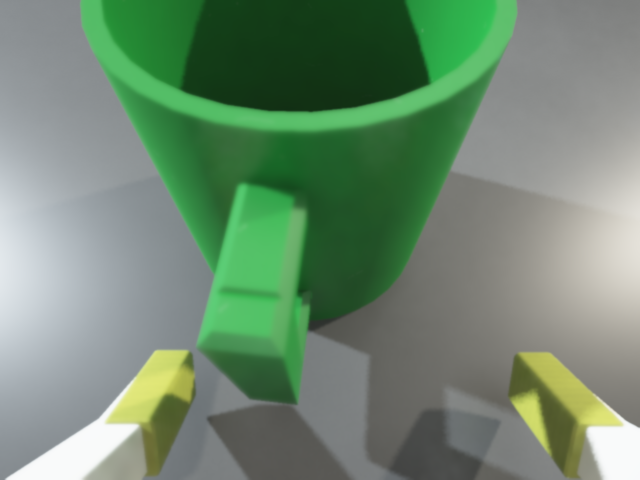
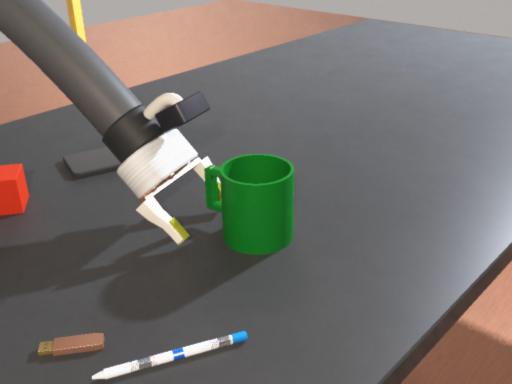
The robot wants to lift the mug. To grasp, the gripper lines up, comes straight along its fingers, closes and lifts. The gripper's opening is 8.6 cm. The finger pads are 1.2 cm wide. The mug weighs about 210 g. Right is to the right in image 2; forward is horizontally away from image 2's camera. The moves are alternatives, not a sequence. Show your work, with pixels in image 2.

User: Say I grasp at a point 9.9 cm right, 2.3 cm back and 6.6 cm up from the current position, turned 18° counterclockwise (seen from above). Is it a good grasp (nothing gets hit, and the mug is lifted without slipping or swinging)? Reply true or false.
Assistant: Open fingertips: [290, 194] and [299, 159]
Their height above the table: 7.9 cm
Way in: clear.
The fingers overlap it by 1.3 cm from their tips.
They meet a corner or a slope.
That's too steep for friction to hold.
Answer: false

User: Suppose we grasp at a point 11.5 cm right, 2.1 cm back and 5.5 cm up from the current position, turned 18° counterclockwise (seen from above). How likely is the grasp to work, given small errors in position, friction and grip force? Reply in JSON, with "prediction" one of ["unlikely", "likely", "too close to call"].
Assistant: Open fingertips: [305, 203] and [312, 167]
Their height above the table: 6.7 cm
Way in: clear.
The fingers overlap it by 2.9 cm from their tips.
They meet a corner or a slope.
That's too steep for friction to hold.
Answer: {"prediction": "unlikely"}

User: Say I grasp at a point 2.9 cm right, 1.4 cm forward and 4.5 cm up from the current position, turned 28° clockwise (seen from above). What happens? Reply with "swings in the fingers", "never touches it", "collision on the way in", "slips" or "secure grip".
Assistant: Open fingertips: [198, 189] and [262, 169]
Their height above the table: 5.7 cm
Way in: clear.
The fingers overlap it by 2.4 cm from their tips.
Width at the pads: 4.3 cm
Once gripped, the pads press on it head-on.
Weight: about 210 g
Center of mass: [253, 206]
The pads can hold that.
Answer: secure grip

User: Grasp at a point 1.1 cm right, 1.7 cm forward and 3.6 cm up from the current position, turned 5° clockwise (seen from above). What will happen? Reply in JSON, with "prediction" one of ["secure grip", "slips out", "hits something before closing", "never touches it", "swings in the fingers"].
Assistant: Open fingertips: [192, 200] and [236, 171]
Their height above the table: 4.8 cm
Way in: clear.
The fingers overlap it by 2.0 cm from their tips.
Width at the pads: 1.1 cm
Once gripped, the pads press on it head-on.
Weight: about 210 g
Center of mass: [253, 206]
The pads can hold that.
Answer: {"prediction": "secure grip"}

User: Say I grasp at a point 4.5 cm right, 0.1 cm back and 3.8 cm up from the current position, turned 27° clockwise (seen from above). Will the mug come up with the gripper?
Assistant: Open fingertips: [212, 202] and [274, 180]
Their height above the table: 5.0 cm
Way in: clear.
The fingers overlap it by 3.6 cm from their tips.
Width at the pads: 7.1 cm
Once gripped, the pads press on it about 20° from head-on.
Weight: about 210 g
Center of mass: [253, 206]
The pads can hold that.
Answer: Yes
